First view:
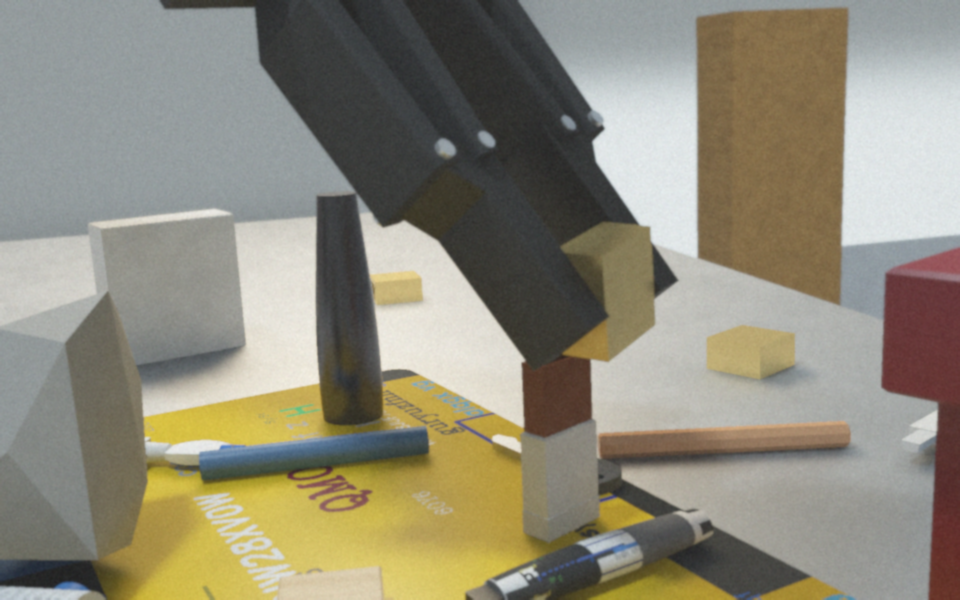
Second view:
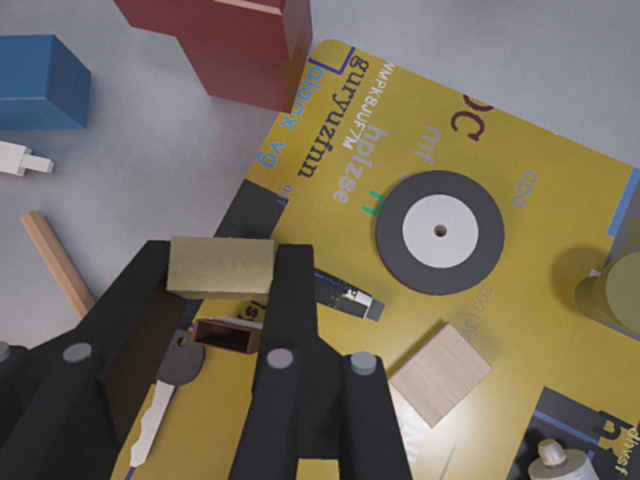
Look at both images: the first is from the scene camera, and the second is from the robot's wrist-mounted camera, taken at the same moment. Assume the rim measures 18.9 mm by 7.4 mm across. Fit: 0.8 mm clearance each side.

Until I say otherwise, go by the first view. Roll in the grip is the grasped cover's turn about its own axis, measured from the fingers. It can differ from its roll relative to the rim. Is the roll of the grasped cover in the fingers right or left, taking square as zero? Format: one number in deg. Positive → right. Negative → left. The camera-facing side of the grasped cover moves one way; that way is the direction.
+0.3

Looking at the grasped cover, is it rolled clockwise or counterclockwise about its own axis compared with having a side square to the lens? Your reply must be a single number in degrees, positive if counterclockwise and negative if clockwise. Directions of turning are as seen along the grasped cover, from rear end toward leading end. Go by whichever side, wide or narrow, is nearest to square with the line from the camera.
-29.7

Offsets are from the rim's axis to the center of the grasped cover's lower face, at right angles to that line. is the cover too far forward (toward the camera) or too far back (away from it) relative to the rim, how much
too far forward, 11.6 mm

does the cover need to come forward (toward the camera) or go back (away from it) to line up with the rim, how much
back, 11.6 mm

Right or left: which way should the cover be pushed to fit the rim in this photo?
It should be pushed to the left.

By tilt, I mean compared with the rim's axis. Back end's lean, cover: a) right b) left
b

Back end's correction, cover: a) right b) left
a

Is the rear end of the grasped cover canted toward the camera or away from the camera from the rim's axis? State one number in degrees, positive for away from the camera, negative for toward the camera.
-7.9

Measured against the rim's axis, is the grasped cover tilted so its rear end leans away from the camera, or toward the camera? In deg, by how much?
Toward, 7.9°

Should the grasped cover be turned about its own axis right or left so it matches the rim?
Left

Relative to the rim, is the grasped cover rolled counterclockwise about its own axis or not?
Yes
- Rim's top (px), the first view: (556, 356)
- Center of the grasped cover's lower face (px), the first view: (609, 340)
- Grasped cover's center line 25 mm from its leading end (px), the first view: (602, 242)
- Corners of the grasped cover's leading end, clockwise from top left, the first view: (560, 354), (609, 319), (655, 325), (609, 363)
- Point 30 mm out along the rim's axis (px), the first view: (552, 242)
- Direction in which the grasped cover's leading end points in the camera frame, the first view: [0.10, 0.94, 0.34]
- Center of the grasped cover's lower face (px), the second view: (230, 277)
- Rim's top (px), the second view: (222, 336)
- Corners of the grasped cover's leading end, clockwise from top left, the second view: (190, 254), (273, 257), (271, 301), (186, 298)
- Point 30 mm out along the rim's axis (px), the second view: (191, 340)
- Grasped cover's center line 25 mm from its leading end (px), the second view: (222, 265)
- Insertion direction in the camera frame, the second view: [0.04, 0.17, 0.99]
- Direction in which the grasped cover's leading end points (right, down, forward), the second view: [-0.10, 0.19, 0.98]
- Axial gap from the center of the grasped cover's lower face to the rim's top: 7.1 mm
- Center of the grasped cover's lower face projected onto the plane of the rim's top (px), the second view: (235, 279)
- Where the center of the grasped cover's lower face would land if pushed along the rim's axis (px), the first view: (609, 368)
